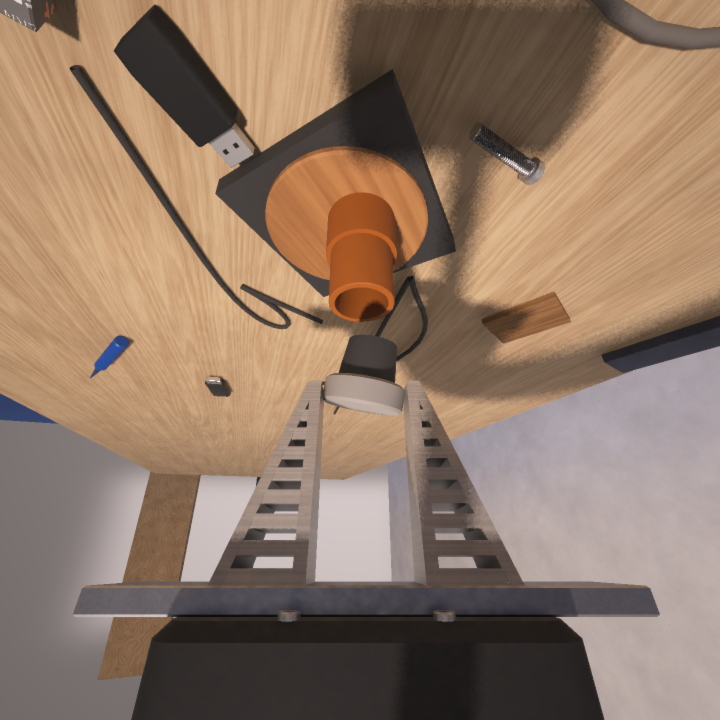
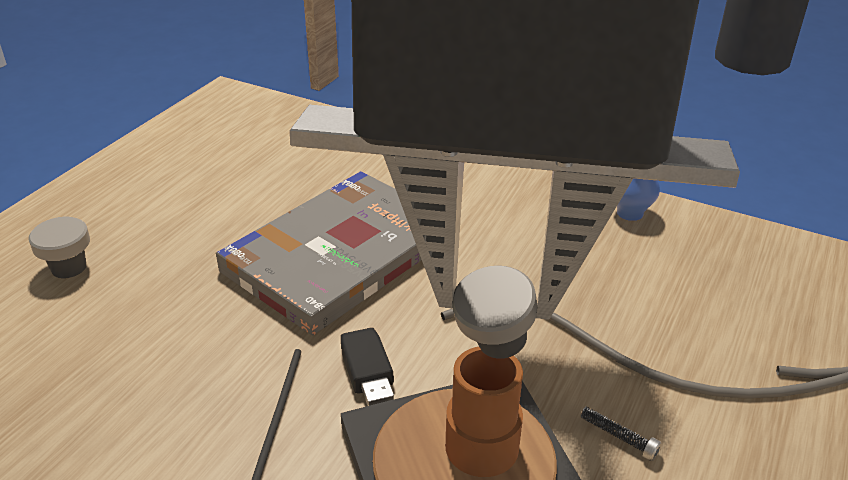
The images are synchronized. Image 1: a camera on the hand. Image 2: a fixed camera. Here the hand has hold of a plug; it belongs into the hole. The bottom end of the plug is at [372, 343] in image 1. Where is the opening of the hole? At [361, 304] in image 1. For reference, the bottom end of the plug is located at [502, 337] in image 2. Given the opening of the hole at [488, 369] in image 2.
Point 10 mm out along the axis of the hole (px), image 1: [361, 326]
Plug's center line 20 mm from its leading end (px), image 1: [363, 395]
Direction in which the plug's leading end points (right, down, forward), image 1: [0.18, -0.96, 0.23]
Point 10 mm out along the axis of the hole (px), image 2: [489, 350]
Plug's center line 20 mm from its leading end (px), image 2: [494, 303]
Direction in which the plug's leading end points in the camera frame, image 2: [0.20, 0.67, 0.71]
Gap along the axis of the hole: 17 mm
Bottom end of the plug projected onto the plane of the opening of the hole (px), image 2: [499, 371]
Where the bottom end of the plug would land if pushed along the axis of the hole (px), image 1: [372, 304]
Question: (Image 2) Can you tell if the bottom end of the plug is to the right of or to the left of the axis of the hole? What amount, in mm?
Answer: Right, 4 mm
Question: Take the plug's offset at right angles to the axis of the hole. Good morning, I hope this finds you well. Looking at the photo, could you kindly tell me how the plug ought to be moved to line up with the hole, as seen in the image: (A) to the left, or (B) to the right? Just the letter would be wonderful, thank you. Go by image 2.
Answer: A
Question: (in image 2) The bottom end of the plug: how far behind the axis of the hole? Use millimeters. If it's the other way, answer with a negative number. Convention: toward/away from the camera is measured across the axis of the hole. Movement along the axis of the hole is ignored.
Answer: 0
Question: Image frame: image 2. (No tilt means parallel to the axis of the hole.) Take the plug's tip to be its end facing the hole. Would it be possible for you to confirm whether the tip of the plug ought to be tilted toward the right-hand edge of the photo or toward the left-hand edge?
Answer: It ought to be tilted toward the left-hand edge.
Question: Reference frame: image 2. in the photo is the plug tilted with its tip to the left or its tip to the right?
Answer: right
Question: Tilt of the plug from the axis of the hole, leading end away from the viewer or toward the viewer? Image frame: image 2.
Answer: Away
